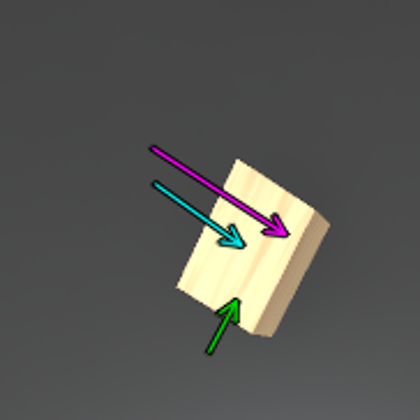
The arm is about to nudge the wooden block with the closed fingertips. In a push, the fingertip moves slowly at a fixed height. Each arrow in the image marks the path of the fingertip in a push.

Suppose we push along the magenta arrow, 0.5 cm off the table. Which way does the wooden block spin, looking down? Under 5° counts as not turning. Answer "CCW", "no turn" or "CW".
CW
